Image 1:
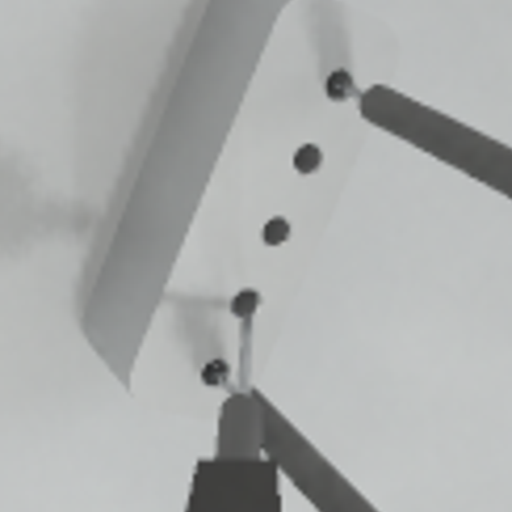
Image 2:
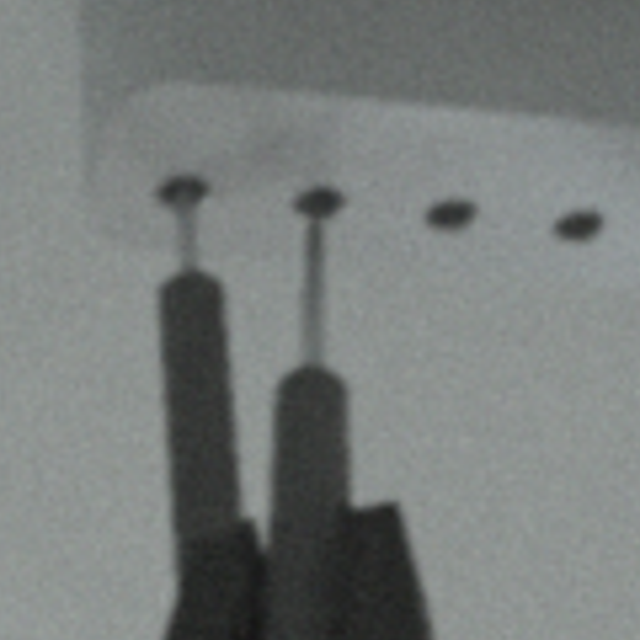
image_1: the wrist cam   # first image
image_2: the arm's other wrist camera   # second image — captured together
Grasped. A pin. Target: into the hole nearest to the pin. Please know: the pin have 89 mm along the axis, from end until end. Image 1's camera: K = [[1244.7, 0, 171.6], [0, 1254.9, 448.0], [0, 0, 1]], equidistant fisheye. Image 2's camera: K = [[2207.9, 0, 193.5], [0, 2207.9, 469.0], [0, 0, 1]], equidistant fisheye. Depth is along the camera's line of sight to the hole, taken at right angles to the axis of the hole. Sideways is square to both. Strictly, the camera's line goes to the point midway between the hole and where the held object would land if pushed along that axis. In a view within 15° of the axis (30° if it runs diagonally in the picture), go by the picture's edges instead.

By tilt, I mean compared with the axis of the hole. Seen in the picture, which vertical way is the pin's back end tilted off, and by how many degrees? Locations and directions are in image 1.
Down, 20°
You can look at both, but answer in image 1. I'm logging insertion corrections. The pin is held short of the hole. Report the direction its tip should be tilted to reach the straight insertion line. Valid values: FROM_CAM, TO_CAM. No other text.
TO_CAM
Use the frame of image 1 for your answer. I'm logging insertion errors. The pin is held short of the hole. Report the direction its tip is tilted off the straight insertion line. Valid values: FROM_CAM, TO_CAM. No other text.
FROM_CAM
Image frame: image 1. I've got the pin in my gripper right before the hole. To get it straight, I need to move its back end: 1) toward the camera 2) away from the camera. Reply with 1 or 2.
2
